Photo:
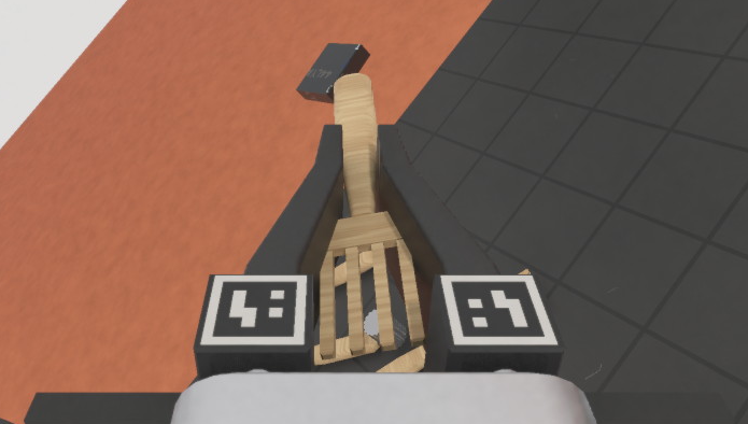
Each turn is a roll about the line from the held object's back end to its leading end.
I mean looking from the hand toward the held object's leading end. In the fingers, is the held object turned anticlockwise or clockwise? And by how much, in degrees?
12° anticlockwise
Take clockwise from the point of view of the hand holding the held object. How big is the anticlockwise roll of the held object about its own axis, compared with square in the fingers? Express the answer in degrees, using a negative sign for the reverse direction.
+12
